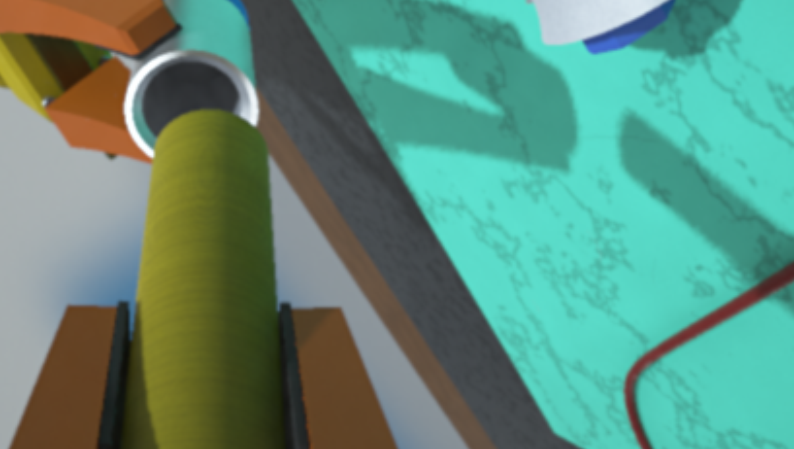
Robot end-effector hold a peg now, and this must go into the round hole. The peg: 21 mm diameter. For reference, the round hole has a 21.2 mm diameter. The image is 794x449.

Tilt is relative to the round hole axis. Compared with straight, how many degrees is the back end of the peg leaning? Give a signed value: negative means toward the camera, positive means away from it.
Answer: +7°
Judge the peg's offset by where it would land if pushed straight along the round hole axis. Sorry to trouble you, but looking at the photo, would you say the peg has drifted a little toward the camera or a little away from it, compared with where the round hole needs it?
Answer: toward
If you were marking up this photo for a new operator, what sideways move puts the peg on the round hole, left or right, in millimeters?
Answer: Left, 4.0 mm
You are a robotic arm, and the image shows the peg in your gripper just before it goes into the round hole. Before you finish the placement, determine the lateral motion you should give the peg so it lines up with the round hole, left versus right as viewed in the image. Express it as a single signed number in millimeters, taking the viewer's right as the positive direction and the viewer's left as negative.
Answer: -4.0 mm
